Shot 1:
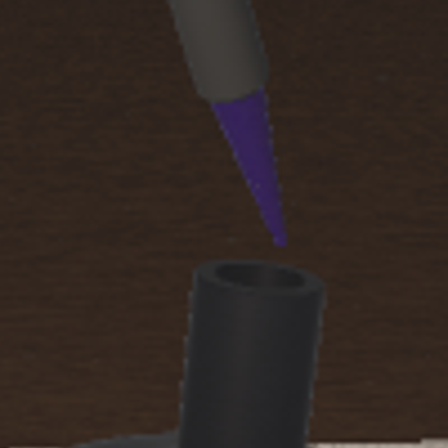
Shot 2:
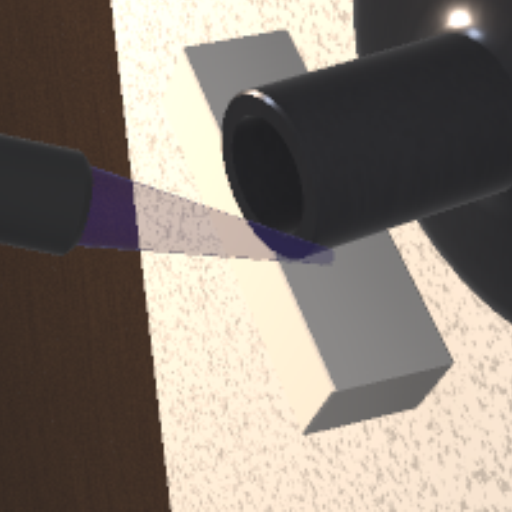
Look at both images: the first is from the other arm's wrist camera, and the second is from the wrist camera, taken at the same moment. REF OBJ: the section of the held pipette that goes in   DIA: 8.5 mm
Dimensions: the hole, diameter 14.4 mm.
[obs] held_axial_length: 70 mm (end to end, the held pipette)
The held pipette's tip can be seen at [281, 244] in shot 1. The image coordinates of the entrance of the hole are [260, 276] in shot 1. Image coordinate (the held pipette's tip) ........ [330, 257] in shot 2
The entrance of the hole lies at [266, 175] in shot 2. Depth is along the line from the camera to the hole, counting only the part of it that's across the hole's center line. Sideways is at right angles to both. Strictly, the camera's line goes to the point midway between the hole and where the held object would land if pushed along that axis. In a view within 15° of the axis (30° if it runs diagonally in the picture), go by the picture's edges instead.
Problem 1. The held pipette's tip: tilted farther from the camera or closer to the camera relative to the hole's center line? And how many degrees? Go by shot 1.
farther, 20.1°
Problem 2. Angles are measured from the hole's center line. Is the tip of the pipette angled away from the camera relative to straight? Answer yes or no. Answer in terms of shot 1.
yes
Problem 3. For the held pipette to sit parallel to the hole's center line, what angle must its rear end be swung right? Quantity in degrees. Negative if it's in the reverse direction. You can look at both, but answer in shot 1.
19.8
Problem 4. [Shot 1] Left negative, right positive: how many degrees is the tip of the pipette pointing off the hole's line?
19.8°
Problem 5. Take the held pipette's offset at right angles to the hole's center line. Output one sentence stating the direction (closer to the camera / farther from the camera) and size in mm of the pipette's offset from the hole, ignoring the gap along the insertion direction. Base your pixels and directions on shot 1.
The pipette is 15 mm farther from the camera.
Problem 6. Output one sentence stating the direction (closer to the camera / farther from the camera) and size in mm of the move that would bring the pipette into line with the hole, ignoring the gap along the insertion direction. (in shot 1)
Move it 15 mm closer to the camera.
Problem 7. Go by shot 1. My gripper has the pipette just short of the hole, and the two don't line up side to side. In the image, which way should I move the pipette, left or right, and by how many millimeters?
Left, 3 mm
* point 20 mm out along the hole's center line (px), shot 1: [274, 144]
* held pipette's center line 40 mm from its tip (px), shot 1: [213, 15]
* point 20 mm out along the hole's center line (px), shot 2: [114, 222]
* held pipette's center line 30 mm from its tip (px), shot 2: [63, 201]
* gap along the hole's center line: 2 mm
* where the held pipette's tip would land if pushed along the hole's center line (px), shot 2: [344, 252]
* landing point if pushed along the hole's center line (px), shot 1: [280, 255]
